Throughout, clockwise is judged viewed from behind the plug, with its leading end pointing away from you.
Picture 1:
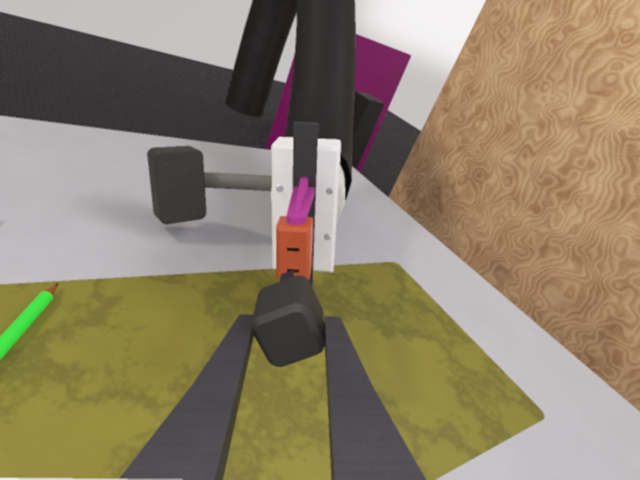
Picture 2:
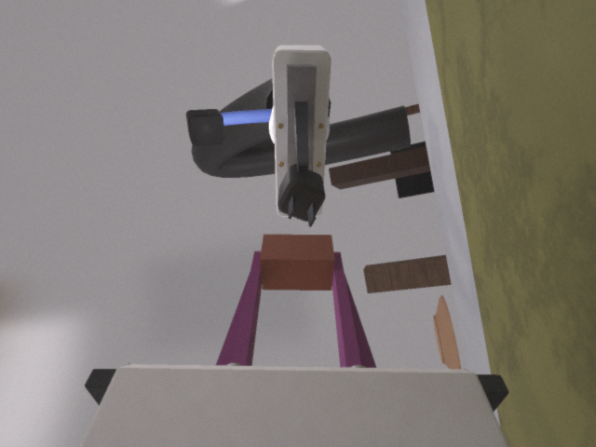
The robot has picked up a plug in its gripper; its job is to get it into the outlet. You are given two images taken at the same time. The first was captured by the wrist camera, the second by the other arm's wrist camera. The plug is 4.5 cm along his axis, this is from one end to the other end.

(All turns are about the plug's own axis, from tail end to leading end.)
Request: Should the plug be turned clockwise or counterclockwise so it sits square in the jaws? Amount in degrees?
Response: Clockwise, 24°
